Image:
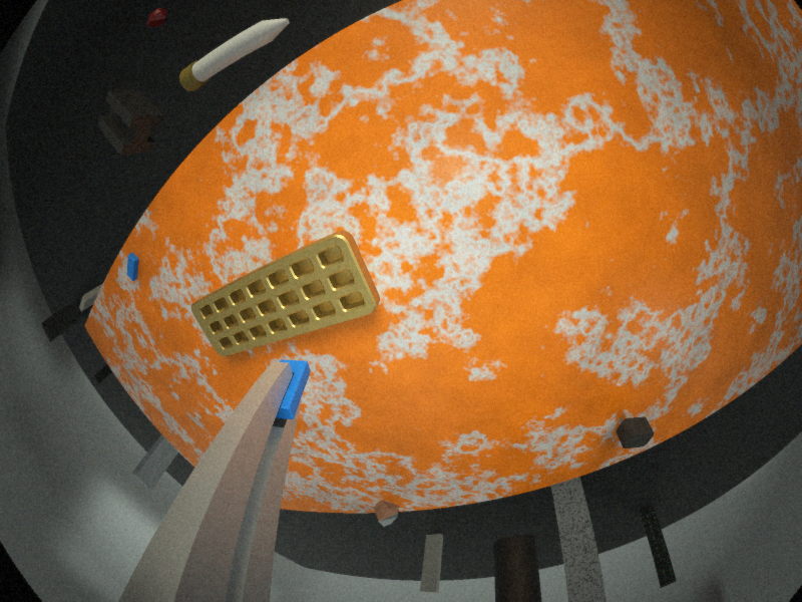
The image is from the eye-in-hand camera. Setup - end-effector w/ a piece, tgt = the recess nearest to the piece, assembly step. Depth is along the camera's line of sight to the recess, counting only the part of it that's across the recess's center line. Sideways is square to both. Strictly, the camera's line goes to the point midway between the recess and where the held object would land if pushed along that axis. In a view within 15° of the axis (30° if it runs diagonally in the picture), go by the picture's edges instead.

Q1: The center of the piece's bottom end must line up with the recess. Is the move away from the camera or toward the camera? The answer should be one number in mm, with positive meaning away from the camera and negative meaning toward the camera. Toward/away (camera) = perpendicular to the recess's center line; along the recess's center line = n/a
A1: +0.3
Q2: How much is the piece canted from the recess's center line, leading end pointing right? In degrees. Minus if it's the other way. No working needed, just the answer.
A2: -7
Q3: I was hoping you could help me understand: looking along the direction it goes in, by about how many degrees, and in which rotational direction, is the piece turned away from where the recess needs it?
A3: 21° clockwise
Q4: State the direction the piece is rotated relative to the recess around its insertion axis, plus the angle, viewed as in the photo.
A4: clockwise, 21°
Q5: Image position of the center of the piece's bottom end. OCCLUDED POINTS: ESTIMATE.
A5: [295, 365]
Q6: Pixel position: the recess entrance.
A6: [351, 301]
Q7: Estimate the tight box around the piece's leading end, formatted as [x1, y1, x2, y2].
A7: [281, 359, 309, 371]
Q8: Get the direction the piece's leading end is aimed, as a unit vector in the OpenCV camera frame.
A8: [-0.02, -0.46, 0.89]
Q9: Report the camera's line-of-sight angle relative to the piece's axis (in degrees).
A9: 46 deg
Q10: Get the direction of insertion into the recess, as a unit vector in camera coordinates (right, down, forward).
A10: [0.11, -0.43, 0.90]
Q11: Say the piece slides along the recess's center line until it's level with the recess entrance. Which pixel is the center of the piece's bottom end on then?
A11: [344, 296]
